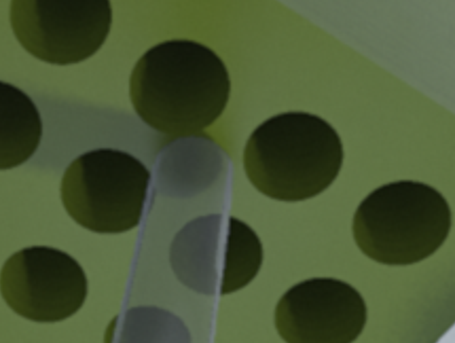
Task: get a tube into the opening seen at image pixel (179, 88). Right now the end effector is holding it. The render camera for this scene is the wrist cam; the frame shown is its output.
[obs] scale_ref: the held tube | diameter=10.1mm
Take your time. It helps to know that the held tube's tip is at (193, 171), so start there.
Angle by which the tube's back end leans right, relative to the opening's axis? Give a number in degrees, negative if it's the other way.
-2

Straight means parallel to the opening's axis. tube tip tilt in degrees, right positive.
2

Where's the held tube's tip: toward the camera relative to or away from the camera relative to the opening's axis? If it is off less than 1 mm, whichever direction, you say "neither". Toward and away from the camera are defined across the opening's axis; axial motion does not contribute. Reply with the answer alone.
Away
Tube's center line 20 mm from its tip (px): (179, 253)
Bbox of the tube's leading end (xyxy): [157, 137, 230, 204]
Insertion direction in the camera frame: [0.13, -0.63, 0.76]
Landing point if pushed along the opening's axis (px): (194, 164)
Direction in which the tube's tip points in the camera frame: [0.17, -0.62, 0.76]
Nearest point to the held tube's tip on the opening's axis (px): (178, 94)
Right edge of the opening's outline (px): (230, 91)
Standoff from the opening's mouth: 1.8 mm
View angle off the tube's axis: 27 degrees
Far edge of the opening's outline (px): (175, 135)
